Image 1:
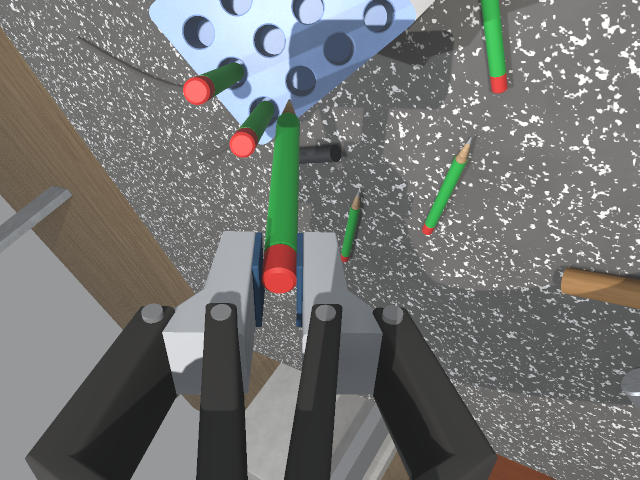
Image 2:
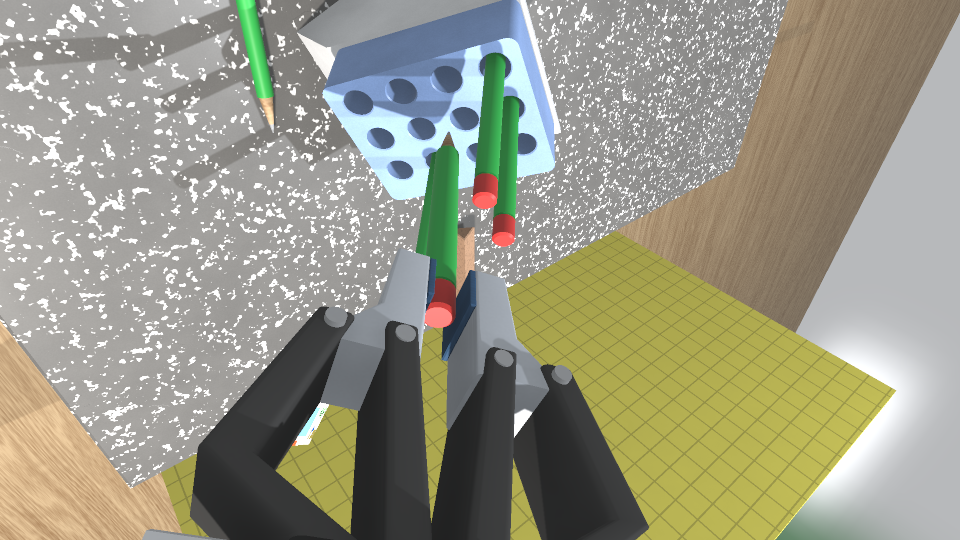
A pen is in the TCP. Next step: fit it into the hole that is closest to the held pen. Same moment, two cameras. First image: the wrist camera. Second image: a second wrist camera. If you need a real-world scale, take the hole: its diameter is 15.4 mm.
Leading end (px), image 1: (289, 99)
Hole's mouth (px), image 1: (300, 81)
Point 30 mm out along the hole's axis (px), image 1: (298, 87)
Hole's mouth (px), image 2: (446, 80)
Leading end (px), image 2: (448, 132)
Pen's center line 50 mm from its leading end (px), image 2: (445, 189)
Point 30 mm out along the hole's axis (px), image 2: (440, 120)
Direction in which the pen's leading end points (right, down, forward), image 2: [-0.02, -0.63, 0.78]
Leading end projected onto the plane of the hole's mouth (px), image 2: (456, 75)
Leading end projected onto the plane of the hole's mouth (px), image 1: (293, 90)
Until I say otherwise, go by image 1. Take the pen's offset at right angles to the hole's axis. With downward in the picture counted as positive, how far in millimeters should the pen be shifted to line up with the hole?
-4.4 mm
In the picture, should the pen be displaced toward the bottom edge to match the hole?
No
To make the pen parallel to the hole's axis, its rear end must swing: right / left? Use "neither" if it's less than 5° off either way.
neither
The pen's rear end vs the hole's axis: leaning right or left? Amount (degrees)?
Right, 1°
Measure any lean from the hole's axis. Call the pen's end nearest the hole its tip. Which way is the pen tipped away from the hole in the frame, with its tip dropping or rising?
rising
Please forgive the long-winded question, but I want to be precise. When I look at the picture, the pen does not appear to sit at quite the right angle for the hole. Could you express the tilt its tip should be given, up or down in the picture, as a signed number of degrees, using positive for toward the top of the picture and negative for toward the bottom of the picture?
-17°
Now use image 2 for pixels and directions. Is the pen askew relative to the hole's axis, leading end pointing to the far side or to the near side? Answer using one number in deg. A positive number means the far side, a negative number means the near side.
17
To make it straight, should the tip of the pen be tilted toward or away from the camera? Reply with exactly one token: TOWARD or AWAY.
TOWARD
